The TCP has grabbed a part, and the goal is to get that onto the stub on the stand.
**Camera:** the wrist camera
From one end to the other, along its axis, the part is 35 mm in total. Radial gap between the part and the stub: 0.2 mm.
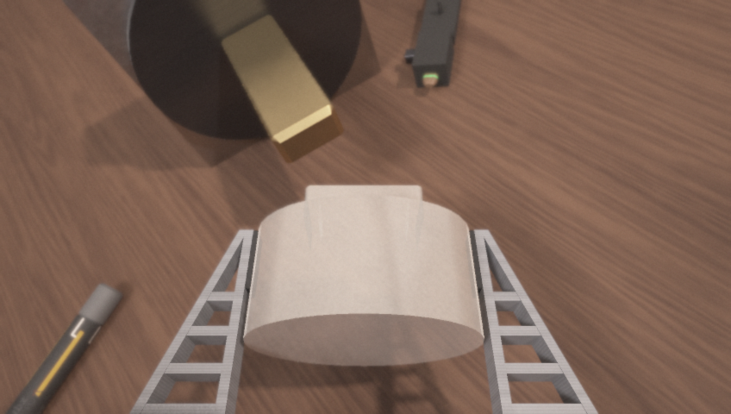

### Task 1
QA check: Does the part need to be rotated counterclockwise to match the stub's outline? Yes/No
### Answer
Yes
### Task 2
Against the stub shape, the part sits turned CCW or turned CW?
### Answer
CW
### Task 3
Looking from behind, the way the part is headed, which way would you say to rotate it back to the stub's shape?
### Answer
Counterclockwise.
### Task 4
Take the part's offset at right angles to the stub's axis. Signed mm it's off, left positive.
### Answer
-2.5 mm
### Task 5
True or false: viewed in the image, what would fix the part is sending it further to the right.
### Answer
False
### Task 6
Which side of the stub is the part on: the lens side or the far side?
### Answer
the lens side
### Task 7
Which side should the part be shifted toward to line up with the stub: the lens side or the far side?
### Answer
the far side
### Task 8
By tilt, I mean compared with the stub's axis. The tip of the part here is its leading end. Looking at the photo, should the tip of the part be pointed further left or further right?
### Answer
It should be pointed further left.
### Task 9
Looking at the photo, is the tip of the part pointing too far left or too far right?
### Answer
It's pointing too far right.
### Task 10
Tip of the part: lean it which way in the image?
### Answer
Left
